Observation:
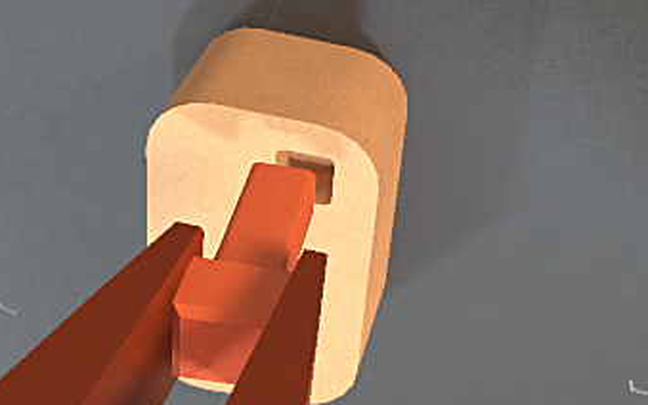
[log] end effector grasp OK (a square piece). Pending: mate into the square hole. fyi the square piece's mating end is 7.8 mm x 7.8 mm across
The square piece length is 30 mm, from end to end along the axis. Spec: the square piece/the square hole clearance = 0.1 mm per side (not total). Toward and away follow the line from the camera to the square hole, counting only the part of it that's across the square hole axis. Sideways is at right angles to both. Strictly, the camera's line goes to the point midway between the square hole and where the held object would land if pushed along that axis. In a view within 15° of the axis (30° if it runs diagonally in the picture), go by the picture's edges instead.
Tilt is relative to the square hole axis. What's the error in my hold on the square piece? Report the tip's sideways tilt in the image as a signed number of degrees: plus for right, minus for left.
-3°
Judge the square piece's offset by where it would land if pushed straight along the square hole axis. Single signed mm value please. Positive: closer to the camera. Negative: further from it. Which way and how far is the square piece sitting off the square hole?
7.9
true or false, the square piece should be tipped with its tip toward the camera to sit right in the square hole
false
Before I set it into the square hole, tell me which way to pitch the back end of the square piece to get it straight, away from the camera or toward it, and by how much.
Toward the camera by 2°
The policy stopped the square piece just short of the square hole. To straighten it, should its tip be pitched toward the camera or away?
Its tip should be pitched away from the camera.
